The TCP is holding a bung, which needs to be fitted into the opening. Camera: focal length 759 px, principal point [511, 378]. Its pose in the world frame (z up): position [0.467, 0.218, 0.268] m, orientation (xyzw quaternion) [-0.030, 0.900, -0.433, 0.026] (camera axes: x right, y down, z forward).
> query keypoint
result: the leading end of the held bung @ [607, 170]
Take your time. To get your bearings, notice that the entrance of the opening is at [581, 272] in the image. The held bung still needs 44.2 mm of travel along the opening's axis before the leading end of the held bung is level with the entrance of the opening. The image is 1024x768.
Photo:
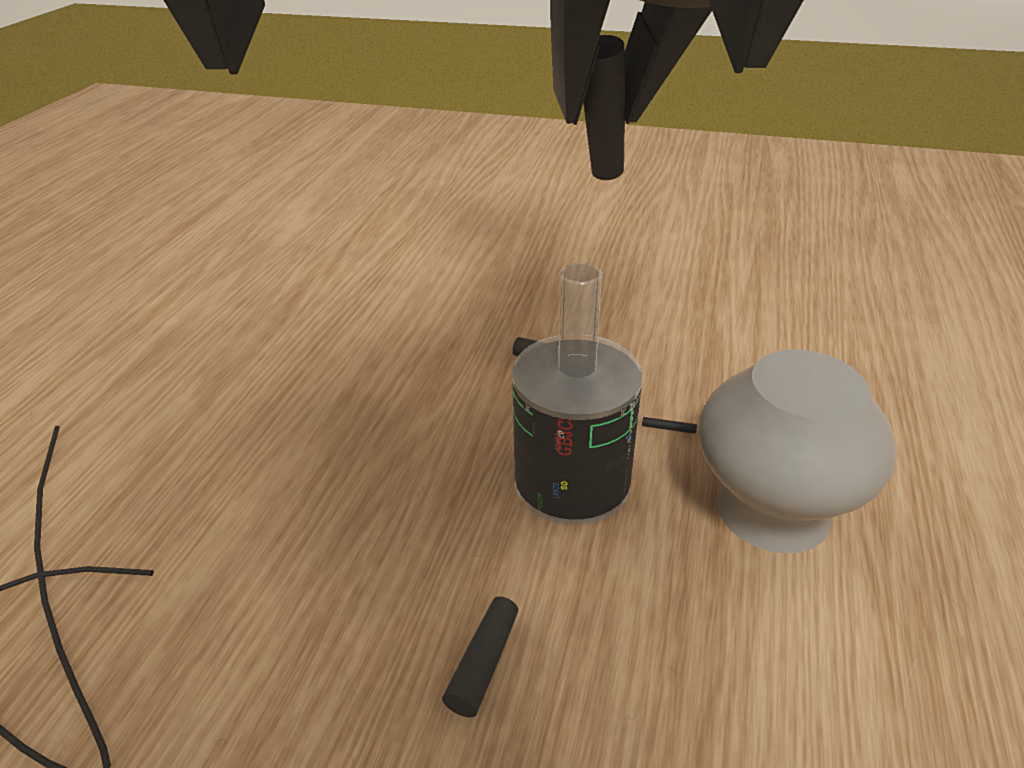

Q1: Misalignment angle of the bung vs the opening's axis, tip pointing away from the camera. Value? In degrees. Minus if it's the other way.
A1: 14
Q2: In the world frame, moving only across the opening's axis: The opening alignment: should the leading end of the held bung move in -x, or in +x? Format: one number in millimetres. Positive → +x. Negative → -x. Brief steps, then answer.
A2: Move right ≈ -7.7 mm, along [-1.00, 0.03, 0.00]
Move away from the camera ≈ 5.4 mm, along [-0.03, -1.00, 0.00]
x: -7.7 × -1.0 + 5.4 × -0.03 = 7.5 mm
Answer: 7.5
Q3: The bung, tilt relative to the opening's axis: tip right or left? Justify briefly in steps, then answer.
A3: Tip at [607, 170]
30 mm back along its center line: [603, 91]
If it were straight, that would be at [613, 81]
The difference has a component of 9.2 px left
At about 3.16 px/mm, that's 9.2 / 3.16 = 2.9 mm
Its tail end leans asin(2.9 / 30) = 6° that way, so its tip points right
Answer: right
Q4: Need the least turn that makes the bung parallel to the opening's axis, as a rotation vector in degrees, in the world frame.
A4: [14, -6, 0]
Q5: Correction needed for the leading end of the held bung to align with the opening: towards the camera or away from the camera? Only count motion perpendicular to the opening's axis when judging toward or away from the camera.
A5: away
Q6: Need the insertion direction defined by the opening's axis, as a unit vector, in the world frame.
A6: [0.00, 0.00, -1.00]
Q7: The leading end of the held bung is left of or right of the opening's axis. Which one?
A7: right
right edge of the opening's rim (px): [598, 273]
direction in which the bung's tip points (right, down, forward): [0.14, 0.61, 0.78]
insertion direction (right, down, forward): [0.02, 0.78, 0.62]
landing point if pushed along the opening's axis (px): [600, 280]
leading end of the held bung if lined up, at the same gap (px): [585, 163]
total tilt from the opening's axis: 15 deg
